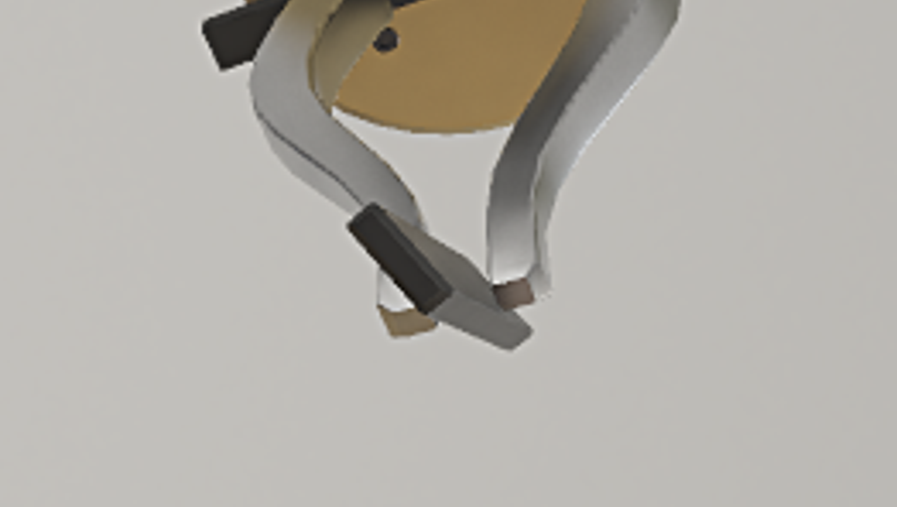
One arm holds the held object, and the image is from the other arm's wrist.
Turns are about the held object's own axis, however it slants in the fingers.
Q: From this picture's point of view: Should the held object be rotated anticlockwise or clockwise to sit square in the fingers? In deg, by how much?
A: clockwise, 24°

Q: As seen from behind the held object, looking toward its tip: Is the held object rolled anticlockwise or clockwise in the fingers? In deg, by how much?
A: clockwise, 24°

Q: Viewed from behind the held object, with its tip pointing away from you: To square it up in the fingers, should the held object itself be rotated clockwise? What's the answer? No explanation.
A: no

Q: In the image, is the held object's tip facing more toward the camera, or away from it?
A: toward
